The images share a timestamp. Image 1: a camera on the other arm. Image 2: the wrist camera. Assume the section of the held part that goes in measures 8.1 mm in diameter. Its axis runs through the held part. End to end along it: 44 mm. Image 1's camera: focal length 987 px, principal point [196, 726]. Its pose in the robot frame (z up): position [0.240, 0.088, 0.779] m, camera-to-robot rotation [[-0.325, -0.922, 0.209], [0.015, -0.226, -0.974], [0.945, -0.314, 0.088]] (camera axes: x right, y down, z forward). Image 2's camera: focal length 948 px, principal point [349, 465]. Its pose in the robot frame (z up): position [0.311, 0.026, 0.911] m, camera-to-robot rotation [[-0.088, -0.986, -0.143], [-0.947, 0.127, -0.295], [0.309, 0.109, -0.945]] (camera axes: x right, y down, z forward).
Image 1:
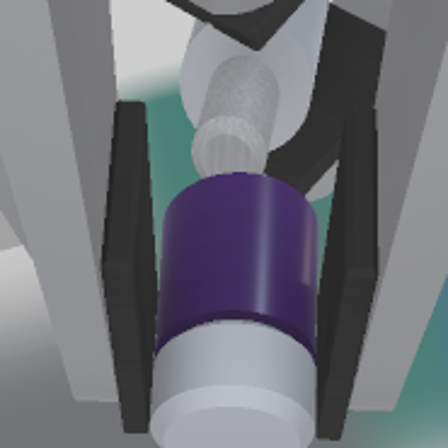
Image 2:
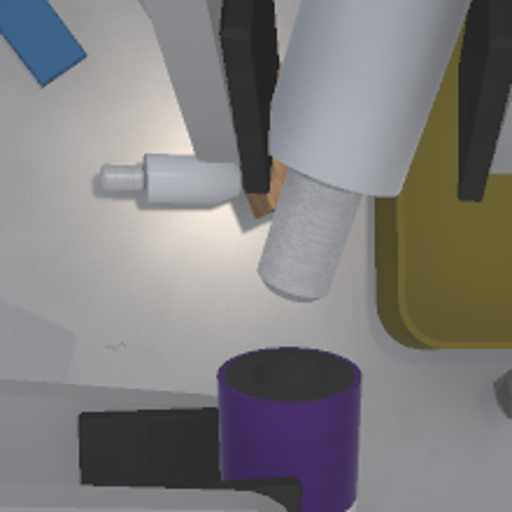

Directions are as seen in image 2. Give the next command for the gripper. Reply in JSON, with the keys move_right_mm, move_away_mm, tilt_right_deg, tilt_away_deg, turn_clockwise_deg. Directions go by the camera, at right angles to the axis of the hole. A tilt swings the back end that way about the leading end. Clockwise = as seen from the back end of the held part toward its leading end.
{"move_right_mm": 0.0, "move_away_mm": -1.7, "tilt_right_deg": -17, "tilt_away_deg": 3, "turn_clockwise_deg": 0}
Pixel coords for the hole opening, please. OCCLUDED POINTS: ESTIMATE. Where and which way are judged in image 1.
[240, 232]
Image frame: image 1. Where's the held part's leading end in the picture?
[227, 161]
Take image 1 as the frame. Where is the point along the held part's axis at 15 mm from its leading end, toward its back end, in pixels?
[246, 83]
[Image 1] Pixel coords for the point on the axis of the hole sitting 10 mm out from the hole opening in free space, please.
[243, 151]
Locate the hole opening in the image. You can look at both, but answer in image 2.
[289, 373]
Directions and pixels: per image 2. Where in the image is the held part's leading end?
[289, 290]
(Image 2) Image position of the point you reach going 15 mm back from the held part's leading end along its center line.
[334, 156]
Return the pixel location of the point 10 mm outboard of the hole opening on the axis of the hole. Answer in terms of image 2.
[290, 287]
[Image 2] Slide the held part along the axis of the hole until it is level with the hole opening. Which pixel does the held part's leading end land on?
[289, 367]
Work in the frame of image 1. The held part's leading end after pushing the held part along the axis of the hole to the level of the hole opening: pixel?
[224, 234]
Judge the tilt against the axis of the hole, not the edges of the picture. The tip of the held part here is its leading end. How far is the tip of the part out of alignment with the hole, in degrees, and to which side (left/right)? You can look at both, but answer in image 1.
7 degrees, left
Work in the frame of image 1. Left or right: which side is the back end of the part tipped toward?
Right
